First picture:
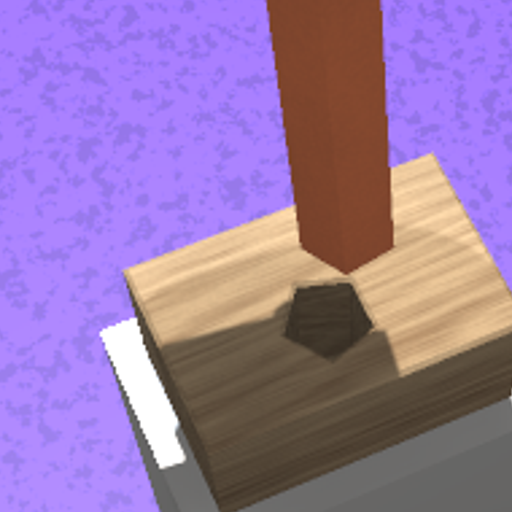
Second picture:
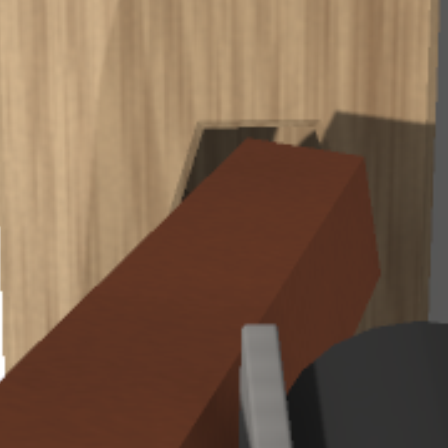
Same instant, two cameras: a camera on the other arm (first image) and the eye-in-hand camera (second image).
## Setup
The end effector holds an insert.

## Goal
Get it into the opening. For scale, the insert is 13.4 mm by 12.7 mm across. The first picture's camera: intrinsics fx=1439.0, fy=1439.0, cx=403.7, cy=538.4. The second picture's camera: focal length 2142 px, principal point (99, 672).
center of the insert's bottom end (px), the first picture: (347, 236)
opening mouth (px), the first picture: (327, 316)
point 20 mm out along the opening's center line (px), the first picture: (325, 249)
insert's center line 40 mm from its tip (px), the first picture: (327, 17)
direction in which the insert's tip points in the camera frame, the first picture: [0.03, 0.46, 0.89]
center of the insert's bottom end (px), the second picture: (292, 228)
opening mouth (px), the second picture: (258, 205)
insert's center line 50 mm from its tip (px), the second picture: (167, 408)
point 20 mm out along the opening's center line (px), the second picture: (259, 250)
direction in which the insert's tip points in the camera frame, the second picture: [0.21, -0.37, 0.91]
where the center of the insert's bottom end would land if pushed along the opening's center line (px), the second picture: (286, 173)
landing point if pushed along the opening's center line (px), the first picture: (347, 322)

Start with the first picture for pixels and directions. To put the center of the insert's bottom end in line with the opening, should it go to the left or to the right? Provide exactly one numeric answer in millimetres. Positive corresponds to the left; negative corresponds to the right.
3.2

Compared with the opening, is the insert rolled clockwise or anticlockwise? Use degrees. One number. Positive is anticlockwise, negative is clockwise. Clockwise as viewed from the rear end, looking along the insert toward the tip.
-8.4

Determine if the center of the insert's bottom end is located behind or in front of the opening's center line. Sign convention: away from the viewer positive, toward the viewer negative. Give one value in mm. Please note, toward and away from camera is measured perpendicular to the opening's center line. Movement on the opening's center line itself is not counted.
-1.1

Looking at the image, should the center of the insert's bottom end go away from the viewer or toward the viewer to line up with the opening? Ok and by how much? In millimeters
away, 1.1 mm

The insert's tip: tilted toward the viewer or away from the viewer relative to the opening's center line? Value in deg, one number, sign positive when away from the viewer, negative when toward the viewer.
-7.5
